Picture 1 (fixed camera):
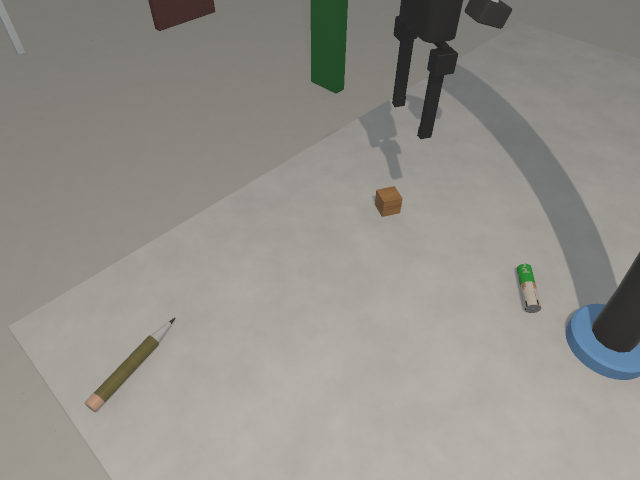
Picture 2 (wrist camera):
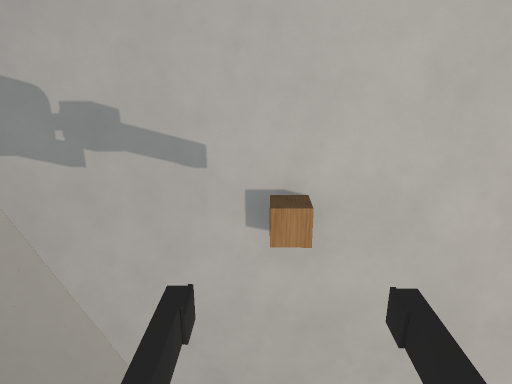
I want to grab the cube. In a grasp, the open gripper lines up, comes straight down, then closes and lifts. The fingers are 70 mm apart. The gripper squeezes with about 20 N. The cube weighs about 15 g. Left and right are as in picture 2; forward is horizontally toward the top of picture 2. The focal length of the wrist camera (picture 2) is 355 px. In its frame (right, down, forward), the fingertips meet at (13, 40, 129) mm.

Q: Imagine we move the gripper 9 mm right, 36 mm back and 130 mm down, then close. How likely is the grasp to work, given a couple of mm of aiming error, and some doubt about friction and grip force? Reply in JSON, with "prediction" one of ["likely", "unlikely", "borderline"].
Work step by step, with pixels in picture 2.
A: Open fingertips: (242, 238) and (336, 239)
Their height above the table: 12 mm
Way in: clear.
The fingers overlap it by 17 mm from their tips.
Width at the pads: 28 mm
Once gripped, the pads press on it head-on.
Weight: about 15 g
Center of mass: (290, 220), 13 mm horizontally from the middle of where it's gripped
The pads can hold that.
Answer: {"prediction": "likely"}
